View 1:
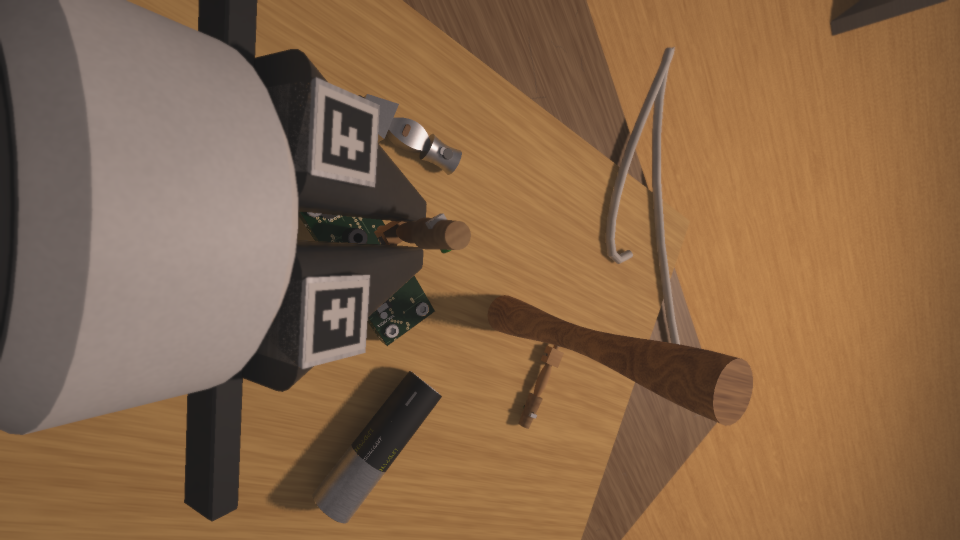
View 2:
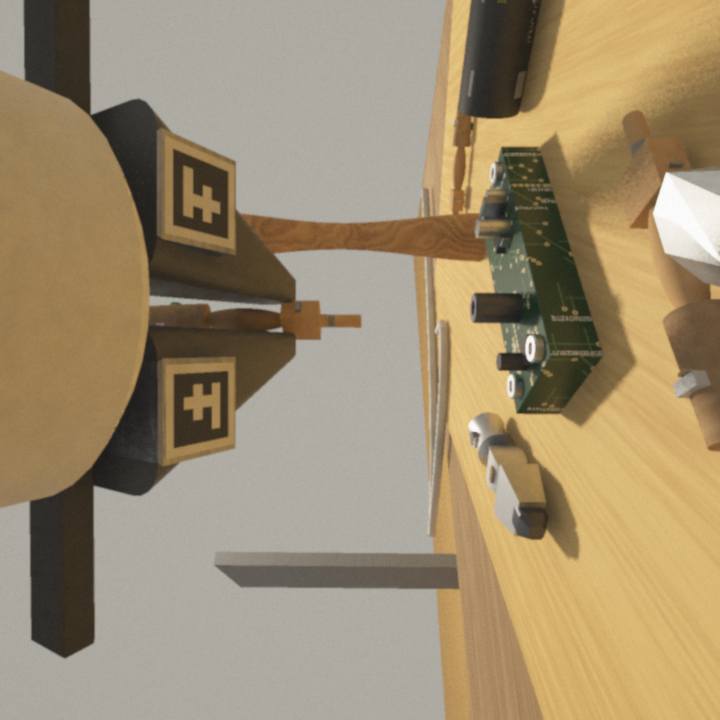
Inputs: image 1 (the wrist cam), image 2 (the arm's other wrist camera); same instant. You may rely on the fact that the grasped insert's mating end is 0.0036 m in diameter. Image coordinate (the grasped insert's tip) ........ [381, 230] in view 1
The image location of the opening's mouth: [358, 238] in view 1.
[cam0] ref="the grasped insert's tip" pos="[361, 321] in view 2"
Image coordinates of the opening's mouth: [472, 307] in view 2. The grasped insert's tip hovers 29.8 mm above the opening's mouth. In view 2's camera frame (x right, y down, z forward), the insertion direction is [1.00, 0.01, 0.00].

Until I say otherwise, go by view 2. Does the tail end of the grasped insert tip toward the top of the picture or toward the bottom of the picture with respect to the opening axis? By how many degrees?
0 degrees

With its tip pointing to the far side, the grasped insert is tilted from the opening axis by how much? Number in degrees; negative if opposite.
0

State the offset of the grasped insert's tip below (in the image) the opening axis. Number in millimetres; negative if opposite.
4

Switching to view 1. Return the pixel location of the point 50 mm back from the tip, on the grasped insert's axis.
[439, 234]

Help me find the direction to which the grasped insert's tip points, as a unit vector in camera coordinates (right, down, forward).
[-0.50, -0.10, 0.86]

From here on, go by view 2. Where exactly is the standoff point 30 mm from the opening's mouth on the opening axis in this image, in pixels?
[360, 306]

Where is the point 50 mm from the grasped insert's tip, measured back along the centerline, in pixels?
[175, 319]

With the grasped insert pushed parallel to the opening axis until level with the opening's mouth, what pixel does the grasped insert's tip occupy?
[472, 322]

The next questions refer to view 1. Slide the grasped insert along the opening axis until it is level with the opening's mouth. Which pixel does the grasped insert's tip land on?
[360, 229]

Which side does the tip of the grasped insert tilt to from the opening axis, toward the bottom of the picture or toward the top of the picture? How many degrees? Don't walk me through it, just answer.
0 degrees

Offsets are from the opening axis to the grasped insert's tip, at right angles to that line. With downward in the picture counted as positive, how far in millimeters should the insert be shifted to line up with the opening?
+4 mm
